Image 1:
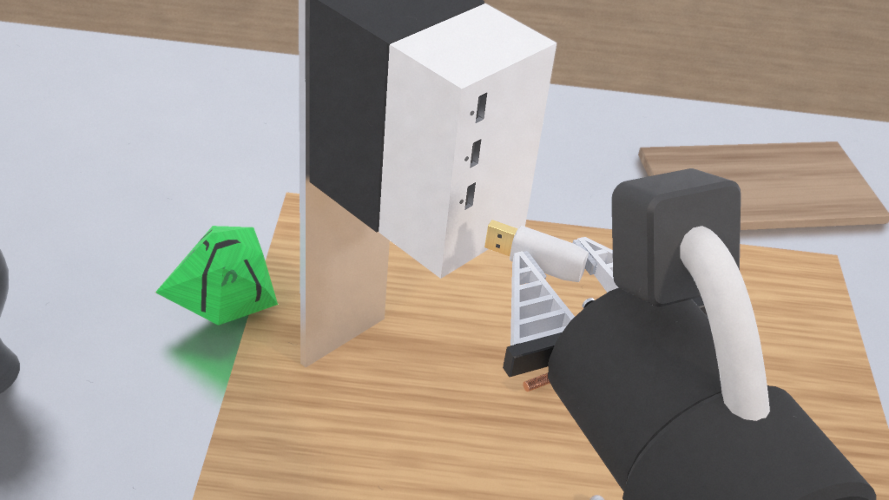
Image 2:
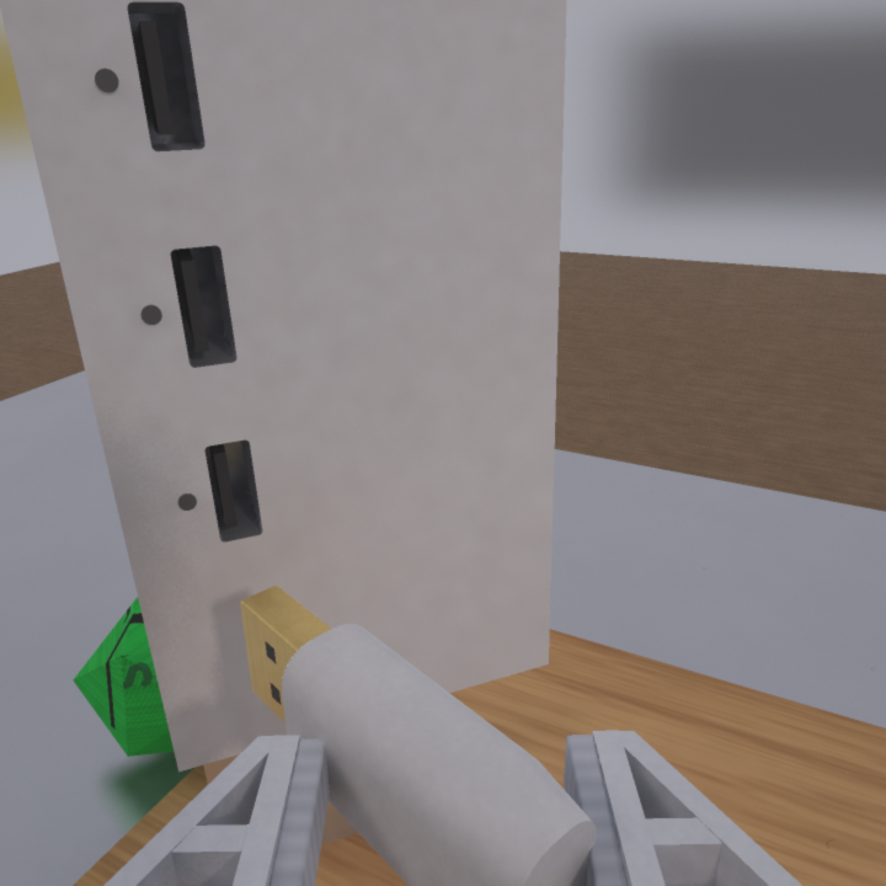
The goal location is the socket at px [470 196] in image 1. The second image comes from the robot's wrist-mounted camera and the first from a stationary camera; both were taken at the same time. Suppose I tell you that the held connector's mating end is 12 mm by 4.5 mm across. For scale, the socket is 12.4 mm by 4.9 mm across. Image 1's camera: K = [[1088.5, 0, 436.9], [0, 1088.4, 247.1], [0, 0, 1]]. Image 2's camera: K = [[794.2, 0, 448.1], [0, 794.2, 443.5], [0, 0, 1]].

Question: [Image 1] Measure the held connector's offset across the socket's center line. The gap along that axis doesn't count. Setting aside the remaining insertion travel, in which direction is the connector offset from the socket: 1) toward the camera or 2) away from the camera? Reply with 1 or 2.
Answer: 2
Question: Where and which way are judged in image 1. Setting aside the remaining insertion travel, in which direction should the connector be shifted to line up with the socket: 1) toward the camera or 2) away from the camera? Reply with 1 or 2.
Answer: 1
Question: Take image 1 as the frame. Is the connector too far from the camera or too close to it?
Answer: Too far from the camera, by 8.7 mm.
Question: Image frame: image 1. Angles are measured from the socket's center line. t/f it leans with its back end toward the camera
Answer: false
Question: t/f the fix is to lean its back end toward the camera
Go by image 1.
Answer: true
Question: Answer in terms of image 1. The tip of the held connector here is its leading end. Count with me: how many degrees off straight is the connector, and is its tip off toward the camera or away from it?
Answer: 16 degrees, toward the camera.
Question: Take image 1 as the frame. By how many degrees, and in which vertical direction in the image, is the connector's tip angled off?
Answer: 15° down
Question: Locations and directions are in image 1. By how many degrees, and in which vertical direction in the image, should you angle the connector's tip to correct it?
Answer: 15° up
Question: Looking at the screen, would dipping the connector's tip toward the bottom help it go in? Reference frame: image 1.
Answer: No
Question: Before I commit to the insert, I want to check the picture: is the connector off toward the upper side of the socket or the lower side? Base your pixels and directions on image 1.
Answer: It's off toward the lower side in the picture.
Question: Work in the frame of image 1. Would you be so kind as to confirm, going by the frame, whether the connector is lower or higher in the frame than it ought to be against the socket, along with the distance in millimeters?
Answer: Lower, 8.4 mm
